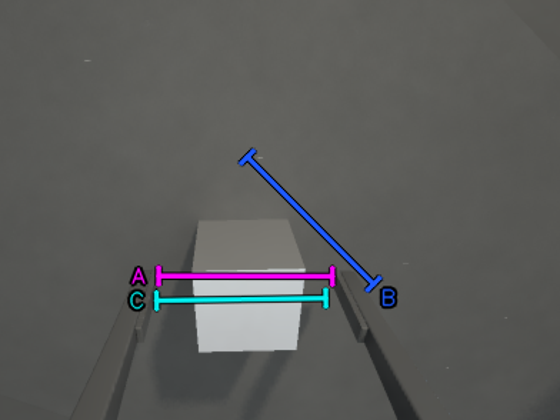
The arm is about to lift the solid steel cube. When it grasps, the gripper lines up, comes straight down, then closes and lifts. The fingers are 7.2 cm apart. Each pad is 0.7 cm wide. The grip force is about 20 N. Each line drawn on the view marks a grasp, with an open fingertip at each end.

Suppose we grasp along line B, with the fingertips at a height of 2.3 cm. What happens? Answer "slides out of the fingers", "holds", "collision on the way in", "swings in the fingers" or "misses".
misses
